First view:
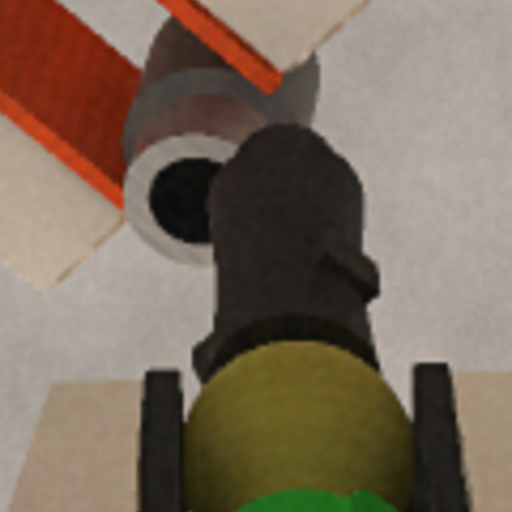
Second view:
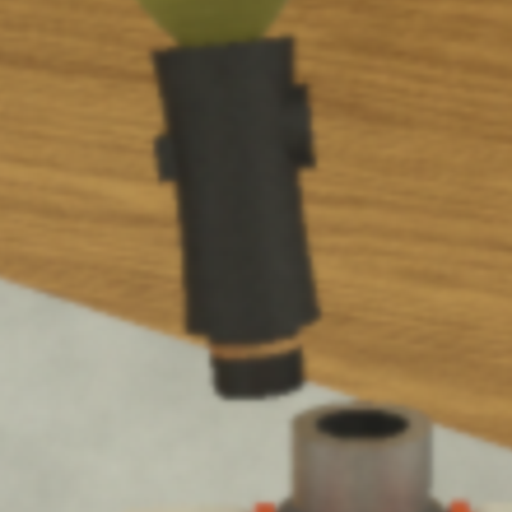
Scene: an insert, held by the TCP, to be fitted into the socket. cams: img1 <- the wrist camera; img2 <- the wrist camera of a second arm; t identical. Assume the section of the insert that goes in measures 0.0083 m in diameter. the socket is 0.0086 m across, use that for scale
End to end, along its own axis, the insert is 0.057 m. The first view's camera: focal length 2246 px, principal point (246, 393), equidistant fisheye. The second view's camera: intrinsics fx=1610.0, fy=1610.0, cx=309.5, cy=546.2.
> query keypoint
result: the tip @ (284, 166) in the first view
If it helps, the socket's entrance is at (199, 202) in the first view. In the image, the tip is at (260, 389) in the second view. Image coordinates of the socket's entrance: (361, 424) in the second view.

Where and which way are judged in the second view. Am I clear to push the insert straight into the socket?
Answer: No. Tilt the insert's tail end 5° right and 5° towards the camera, pivoting on its tip. Shift the insert 9 mm right and 1 mm towards the camera. Then push it straight in.
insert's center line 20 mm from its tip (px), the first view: (290, 307)
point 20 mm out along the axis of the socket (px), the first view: (162, 341)
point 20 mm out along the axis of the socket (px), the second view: (363, 200)
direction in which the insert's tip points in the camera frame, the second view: [0.10, 0.94, 0.32]
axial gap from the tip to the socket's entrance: 3 mm
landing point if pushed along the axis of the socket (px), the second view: (260, 419)
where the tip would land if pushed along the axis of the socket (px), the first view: (288, 148)
